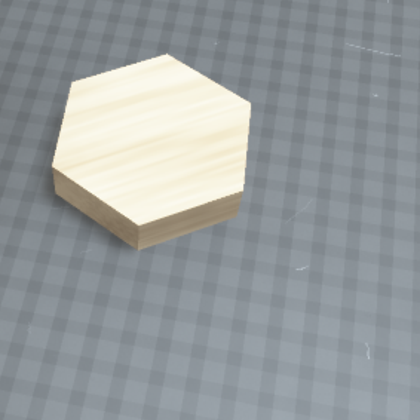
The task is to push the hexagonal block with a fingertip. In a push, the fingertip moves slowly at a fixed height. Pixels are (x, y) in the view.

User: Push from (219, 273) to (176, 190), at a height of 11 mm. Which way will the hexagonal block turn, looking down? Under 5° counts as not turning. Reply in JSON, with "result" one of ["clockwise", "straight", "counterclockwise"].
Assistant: {"result": "straight"}
